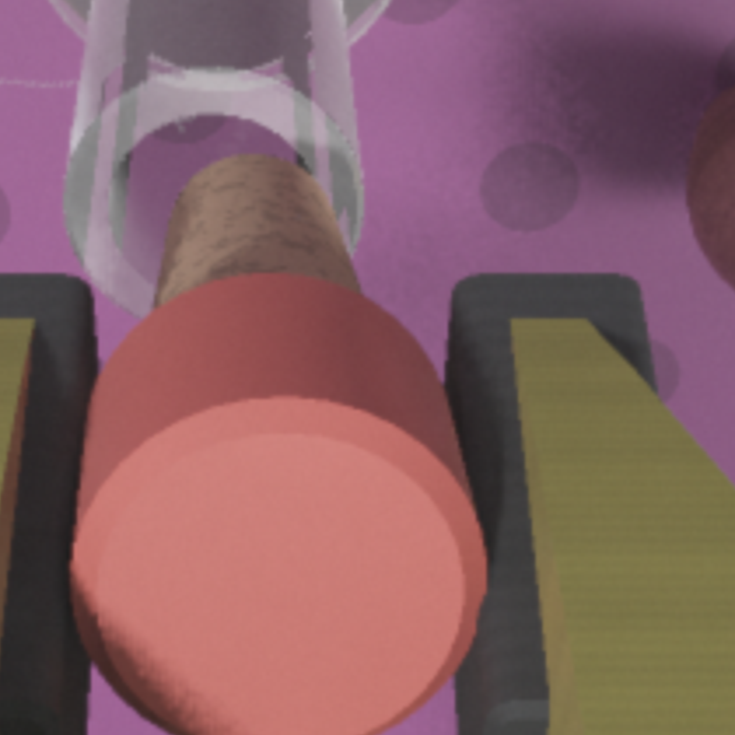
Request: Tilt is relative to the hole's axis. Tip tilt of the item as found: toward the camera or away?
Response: As found, the tip is tilted 7° away from the camera.
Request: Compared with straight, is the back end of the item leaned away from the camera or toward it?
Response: Toward the camera
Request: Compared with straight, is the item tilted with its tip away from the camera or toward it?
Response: It's tilted with its tip away from the camera.
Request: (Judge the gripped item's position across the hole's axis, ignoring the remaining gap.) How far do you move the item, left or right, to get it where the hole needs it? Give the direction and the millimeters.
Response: 2.2 mm left
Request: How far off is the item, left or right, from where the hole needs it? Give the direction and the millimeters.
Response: 2.2 mm right
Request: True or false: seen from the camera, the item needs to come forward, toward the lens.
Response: False
